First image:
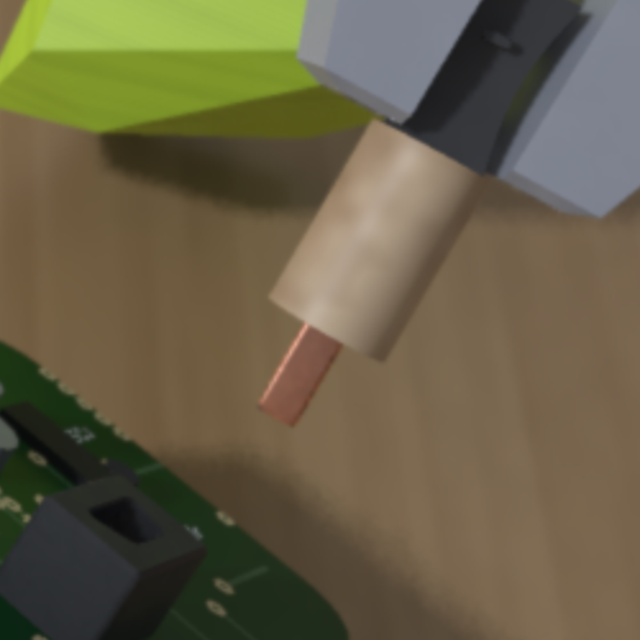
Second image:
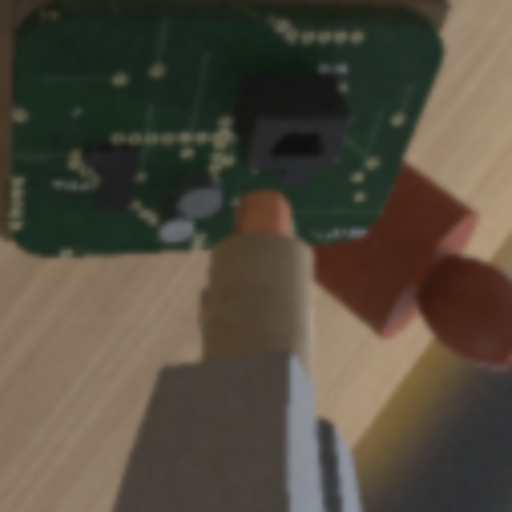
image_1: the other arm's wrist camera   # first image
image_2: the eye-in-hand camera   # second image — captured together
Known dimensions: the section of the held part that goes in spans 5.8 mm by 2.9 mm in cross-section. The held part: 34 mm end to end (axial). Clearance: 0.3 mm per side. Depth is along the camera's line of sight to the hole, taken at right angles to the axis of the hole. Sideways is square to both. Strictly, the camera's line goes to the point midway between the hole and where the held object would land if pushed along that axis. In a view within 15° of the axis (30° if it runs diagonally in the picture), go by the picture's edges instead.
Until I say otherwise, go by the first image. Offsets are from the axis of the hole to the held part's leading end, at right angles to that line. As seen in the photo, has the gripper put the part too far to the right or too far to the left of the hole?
It has put it too far to the right.
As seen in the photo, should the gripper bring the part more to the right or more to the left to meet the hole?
It should bring it more to the left.
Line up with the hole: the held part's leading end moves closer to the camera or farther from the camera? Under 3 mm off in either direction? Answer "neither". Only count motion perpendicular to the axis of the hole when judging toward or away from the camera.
closer
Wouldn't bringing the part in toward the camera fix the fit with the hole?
Yes
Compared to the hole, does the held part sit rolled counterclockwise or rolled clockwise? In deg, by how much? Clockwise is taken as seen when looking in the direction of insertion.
15.3 deg counterclockwise
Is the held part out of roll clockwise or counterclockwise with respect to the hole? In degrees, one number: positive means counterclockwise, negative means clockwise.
15.3
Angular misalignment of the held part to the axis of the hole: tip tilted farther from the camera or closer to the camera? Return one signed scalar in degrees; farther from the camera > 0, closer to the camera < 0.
-13.6
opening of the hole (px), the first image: [129, 521]
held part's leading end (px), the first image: [275, 415]
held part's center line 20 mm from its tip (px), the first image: [423, 164]
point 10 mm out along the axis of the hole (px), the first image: [203, 406]
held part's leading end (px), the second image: [262, 200]
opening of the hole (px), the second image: [298, 145]
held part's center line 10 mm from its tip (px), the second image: [260, 286]
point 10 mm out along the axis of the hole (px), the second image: [321, 212]
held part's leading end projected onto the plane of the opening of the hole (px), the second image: [242, 130]
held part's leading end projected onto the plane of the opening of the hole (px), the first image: [200, 528]
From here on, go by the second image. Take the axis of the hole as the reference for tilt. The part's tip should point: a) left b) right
a
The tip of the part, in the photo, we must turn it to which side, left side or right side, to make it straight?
left
